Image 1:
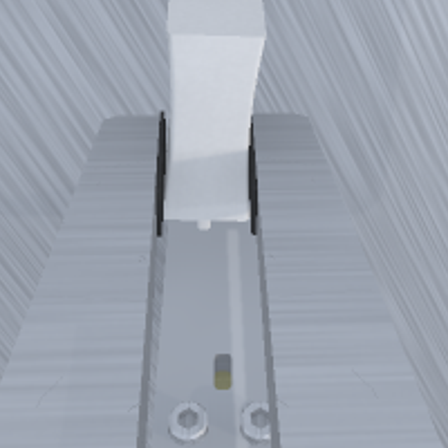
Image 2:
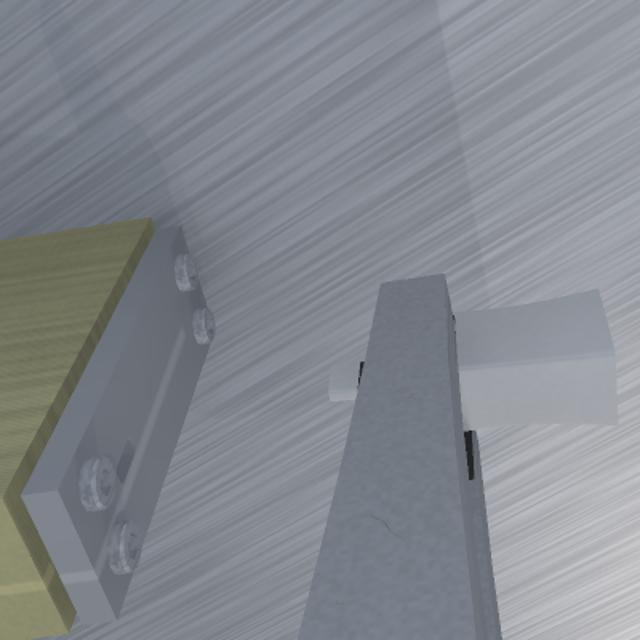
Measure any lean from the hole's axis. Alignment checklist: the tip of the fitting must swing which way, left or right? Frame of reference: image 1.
right
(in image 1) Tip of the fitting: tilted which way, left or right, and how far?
3° to the left
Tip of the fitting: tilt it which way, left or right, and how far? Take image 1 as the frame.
3° to the right
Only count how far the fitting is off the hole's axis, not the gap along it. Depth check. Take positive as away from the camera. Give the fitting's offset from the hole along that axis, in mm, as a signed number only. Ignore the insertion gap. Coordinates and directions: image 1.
+5.2
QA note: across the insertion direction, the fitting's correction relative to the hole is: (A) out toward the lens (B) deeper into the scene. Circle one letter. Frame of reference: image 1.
A
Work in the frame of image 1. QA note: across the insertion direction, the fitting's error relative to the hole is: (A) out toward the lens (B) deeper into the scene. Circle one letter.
B
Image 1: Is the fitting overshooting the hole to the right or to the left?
left
